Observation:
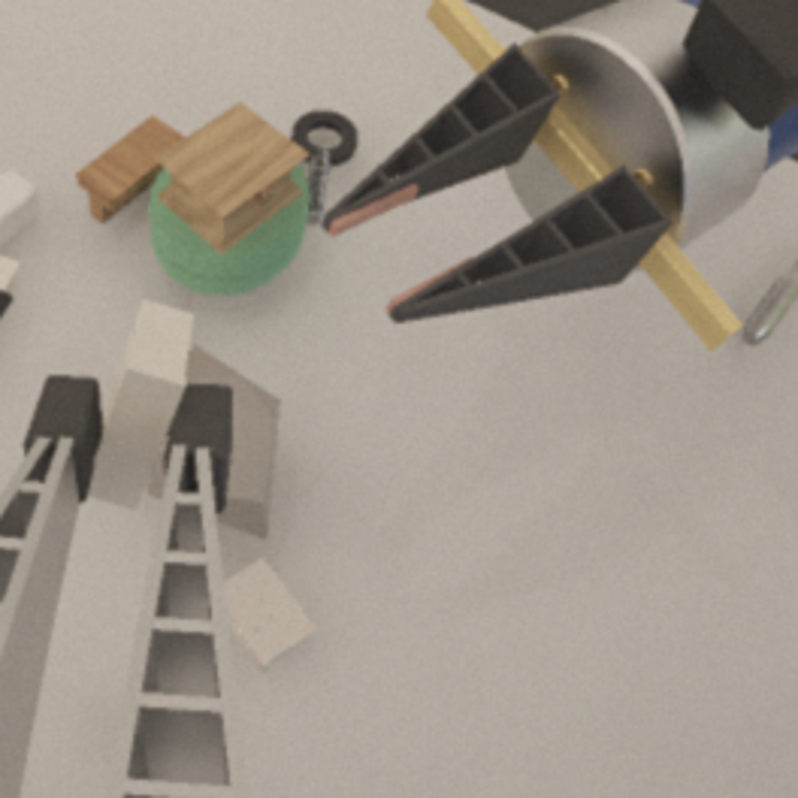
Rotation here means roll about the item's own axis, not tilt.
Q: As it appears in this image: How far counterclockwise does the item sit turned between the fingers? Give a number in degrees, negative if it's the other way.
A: -18

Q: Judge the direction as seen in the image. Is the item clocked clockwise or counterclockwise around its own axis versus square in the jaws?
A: clockwise

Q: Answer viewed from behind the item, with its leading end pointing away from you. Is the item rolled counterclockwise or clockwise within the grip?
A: clockwise
